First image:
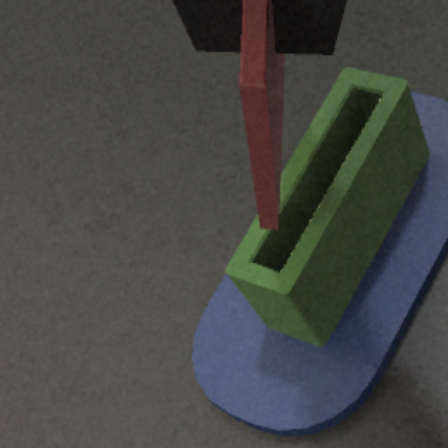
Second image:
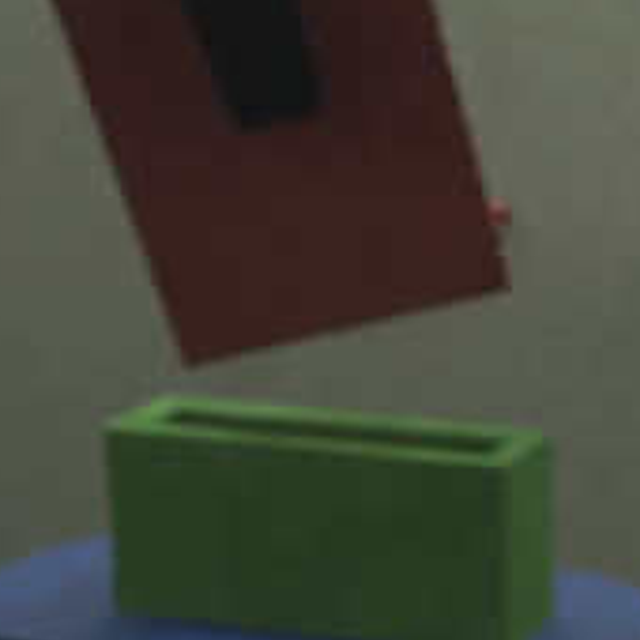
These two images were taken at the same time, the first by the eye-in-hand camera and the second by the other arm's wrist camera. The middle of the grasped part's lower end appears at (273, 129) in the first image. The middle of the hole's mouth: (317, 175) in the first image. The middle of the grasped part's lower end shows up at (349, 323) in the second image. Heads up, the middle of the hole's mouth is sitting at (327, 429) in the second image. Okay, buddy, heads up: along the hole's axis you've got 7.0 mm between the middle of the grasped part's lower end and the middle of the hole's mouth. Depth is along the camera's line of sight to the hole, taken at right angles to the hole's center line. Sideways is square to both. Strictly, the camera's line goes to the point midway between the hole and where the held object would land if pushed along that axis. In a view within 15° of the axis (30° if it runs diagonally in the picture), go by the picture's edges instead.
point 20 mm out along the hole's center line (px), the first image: (257, 55)
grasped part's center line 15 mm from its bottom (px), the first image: (267, 59)
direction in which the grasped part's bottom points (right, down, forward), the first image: [-0.01, 0.16, 0.99]
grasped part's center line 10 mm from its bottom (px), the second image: (311, 206)
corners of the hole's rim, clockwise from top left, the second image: (150, 421), (178, 406), (508, 438), (485, 454)
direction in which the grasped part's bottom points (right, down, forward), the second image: [0.18, 0.80, 0.57]
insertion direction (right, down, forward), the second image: [-0.01, 0.97, 0.26]
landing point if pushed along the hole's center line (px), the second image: (352, 417)
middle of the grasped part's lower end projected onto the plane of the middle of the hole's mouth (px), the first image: (293, 167)
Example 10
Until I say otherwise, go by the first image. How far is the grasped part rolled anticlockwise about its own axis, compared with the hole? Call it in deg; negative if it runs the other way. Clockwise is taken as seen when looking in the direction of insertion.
26
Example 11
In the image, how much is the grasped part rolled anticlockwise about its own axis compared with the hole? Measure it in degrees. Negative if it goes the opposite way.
26
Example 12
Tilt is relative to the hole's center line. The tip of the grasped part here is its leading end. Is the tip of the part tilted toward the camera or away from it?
away
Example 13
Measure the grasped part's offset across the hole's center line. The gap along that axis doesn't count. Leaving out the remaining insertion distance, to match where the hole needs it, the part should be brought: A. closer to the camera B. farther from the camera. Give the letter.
A
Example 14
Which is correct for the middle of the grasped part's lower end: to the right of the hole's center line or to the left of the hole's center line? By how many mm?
left, 2 mm
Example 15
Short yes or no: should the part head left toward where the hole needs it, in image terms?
No
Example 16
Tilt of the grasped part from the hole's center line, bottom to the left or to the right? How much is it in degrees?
left, 11°
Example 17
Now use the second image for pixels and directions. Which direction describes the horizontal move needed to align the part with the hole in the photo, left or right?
Left
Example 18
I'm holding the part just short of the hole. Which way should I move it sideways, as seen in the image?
Left.
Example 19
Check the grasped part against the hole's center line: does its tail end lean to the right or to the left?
left
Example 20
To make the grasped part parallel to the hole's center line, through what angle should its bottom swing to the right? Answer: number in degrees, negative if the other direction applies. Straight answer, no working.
-13
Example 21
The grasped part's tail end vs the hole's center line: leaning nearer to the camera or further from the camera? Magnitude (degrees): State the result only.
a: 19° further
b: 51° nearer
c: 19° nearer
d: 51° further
c
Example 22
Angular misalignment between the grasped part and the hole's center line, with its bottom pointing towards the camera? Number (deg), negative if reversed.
-19
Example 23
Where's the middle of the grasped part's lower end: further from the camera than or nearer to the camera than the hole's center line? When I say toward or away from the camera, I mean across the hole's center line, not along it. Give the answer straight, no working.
further
